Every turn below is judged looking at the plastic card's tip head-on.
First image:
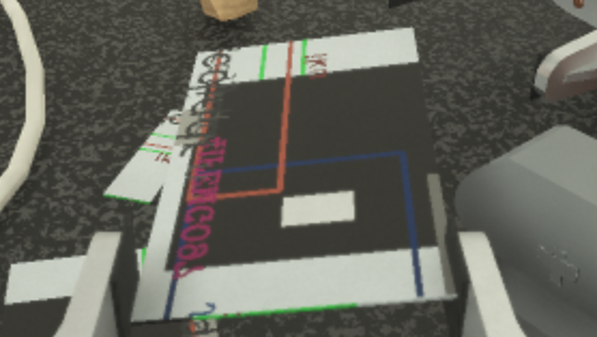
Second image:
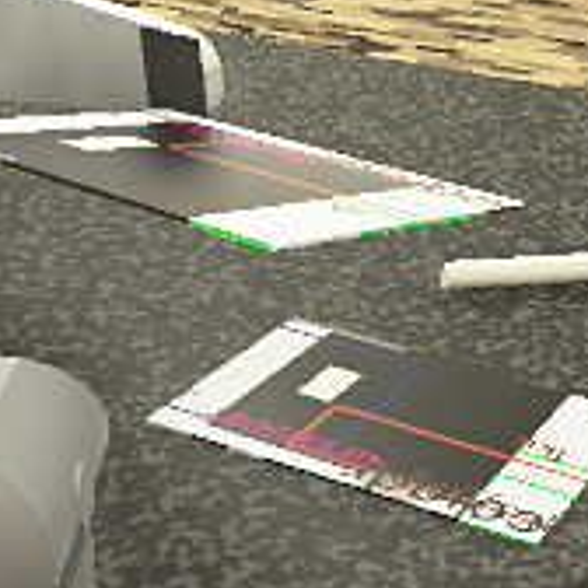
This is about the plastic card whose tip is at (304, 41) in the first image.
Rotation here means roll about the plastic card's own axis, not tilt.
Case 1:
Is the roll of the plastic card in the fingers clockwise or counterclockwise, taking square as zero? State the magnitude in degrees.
clockwise, 9 degrees
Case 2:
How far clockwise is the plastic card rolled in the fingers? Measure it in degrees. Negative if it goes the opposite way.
9
